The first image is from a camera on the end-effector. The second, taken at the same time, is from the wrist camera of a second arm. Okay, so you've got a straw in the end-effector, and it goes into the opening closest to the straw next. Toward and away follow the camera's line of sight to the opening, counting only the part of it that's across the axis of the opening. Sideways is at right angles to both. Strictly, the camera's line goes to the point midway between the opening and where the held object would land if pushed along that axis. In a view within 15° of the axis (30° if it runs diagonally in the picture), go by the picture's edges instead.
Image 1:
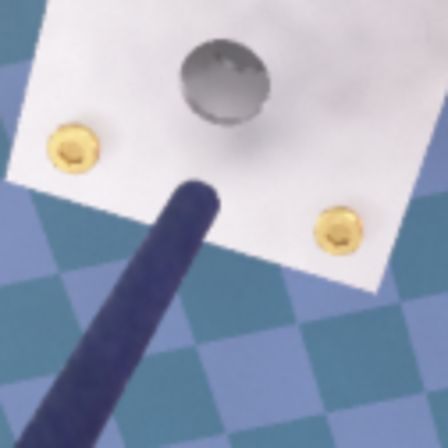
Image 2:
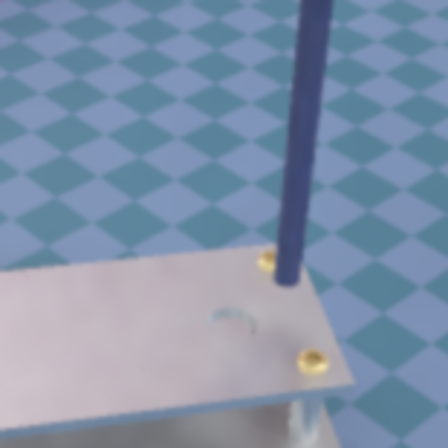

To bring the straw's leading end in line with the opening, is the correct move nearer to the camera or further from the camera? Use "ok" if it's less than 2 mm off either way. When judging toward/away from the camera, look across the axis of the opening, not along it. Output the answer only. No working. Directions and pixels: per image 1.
nearer
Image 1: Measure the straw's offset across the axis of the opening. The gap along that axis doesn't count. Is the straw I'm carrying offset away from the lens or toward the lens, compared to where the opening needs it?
It's offset away from the lens.
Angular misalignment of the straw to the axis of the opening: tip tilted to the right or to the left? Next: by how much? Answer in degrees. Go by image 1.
3 degrees right
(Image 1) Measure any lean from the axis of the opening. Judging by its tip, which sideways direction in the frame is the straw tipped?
Right
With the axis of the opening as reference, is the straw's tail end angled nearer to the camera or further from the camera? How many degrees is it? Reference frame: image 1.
1 degree nearer
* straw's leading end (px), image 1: (195, 202)
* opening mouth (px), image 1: (224, 83)
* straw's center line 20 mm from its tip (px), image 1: (146, 287)
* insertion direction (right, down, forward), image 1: [-0.04, -0.43, 0.90]
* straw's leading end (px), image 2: (286, 278)
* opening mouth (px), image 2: (231, 324)
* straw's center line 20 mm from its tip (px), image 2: (297, 181)
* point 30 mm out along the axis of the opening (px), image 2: (241, 174)
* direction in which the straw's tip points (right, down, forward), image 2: [-0.04, 0.68, 0.73]
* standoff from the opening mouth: 8 mm
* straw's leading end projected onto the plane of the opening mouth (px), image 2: (282, 314)
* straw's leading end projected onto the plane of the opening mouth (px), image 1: (208, 171)
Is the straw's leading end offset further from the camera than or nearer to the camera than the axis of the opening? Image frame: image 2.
further
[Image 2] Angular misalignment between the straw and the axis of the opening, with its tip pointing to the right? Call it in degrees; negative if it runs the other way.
0
